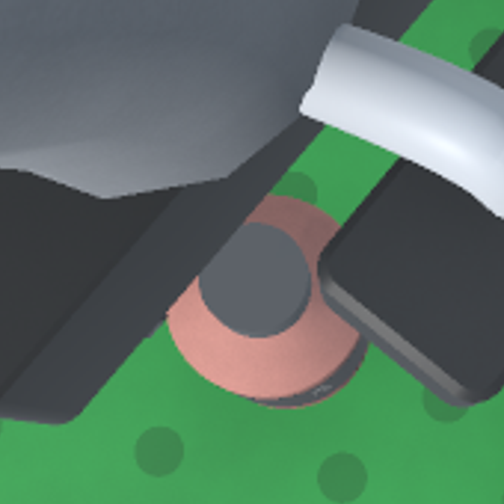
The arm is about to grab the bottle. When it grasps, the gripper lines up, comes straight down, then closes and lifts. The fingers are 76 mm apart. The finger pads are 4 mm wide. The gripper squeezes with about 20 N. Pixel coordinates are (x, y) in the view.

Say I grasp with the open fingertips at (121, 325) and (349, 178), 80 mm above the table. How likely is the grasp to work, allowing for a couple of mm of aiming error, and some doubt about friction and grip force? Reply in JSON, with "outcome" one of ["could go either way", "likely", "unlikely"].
{"outcome": "could go either way"}
